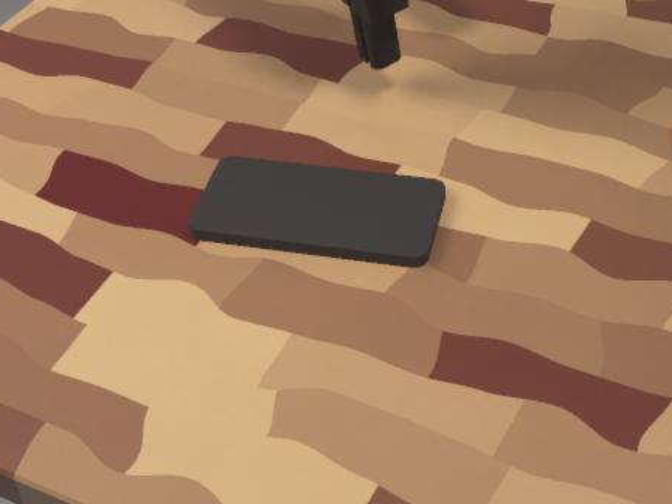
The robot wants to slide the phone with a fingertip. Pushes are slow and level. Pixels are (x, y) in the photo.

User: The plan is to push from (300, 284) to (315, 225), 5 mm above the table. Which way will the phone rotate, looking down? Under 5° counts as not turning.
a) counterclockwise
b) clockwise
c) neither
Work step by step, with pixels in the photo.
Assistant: In the photo, it goes mostly up.
The center of mass is at (318, 209).
The push's line passes through the center of mass.
Pushing up, through the center of mass, slides it with almost no turn.
Answer: c
